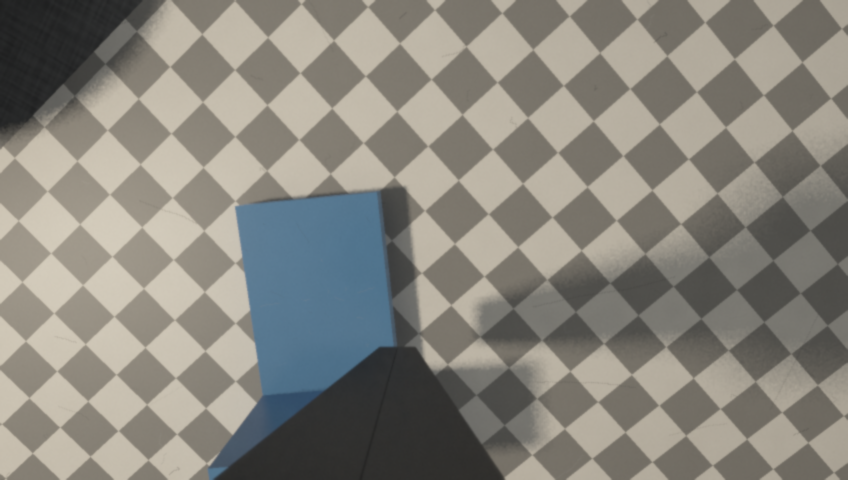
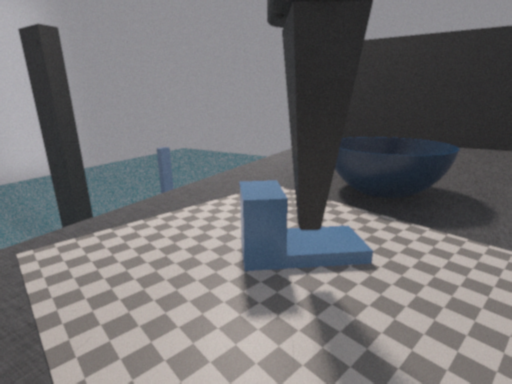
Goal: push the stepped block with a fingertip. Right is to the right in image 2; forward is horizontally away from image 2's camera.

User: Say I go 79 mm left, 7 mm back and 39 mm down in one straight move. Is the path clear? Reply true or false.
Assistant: false
